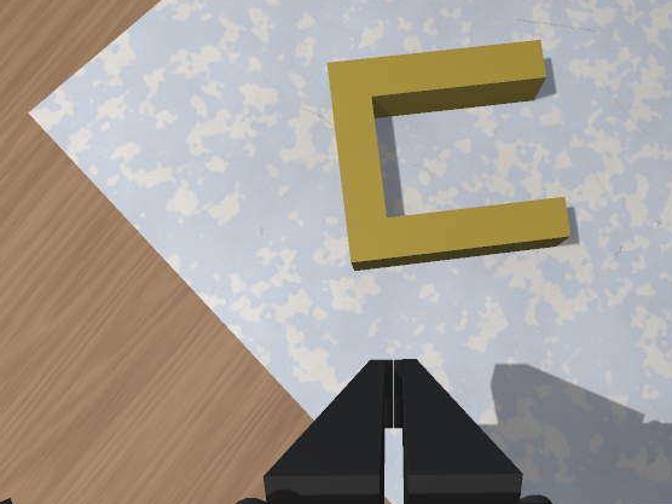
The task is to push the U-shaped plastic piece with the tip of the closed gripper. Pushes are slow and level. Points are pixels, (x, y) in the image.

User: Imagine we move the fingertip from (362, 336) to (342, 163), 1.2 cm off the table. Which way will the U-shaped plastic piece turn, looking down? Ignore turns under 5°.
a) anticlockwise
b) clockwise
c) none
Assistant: b
